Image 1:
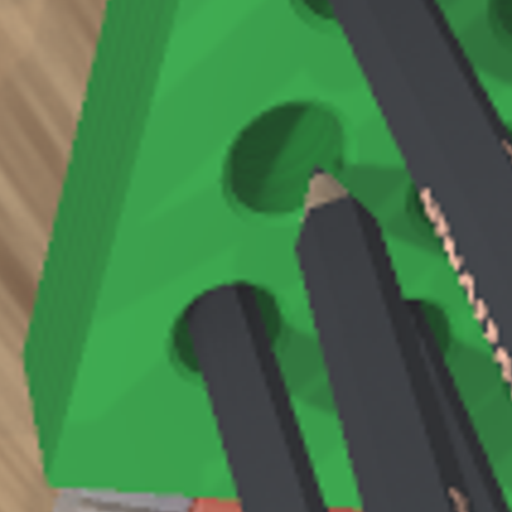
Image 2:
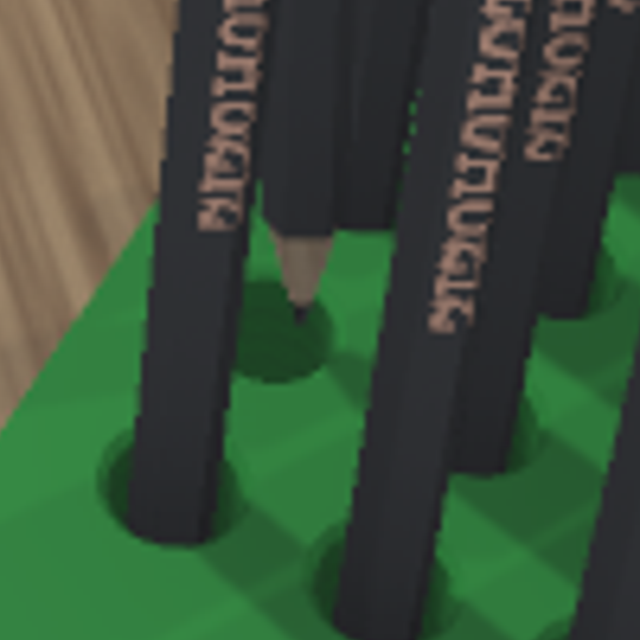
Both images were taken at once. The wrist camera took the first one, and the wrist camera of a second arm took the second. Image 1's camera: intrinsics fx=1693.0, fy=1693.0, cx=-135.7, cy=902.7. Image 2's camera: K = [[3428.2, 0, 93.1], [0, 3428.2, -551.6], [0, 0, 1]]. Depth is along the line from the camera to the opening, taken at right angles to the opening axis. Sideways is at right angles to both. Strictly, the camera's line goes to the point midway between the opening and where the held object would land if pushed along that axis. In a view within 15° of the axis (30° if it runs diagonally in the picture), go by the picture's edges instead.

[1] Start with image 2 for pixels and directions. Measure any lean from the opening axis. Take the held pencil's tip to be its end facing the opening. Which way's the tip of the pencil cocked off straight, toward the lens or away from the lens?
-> Toward
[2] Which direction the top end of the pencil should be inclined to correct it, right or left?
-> It should be inclined to the right.
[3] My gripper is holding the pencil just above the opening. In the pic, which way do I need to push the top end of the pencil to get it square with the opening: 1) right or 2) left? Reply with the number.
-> 1
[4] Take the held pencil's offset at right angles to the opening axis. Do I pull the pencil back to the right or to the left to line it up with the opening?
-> left
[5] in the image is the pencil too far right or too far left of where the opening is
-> too far right
